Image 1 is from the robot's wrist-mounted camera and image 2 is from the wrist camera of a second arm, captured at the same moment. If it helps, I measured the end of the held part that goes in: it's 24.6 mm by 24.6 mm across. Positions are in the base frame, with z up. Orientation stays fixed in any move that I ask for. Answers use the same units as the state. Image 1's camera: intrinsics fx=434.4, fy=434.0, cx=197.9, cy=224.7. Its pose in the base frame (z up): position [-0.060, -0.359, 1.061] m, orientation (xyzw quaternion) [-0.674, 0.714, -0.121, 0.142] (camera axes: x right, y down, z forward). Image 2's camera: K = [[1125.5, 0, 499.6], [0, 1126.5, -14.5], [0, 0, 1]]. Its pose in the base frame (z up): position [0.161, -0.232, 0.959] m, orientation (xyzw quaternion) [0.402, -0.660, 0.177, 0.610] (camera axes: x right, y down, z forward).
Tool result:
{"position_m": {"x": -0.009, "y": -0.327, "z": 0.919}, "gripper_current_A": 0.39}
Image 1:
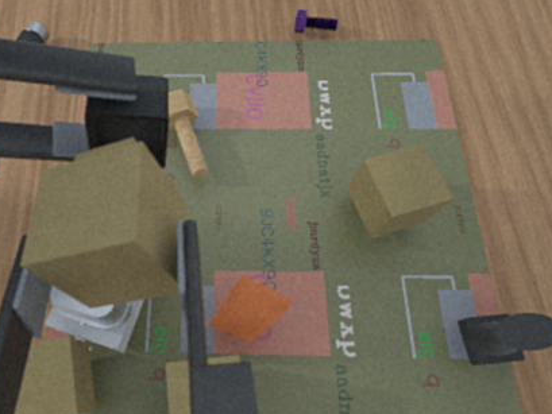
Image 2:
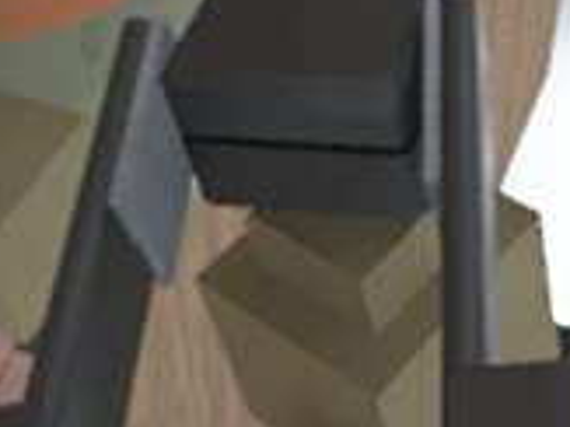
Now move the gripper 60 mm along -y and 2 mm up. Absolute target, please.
{"x": -0.009, "y": -0.387, "z": 0.921}

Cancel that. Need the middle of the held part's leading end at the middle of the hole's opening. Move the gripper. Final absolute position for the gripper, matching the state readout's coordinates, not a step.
{"x": 0.003, "y": -0.329, "z": 0.916}
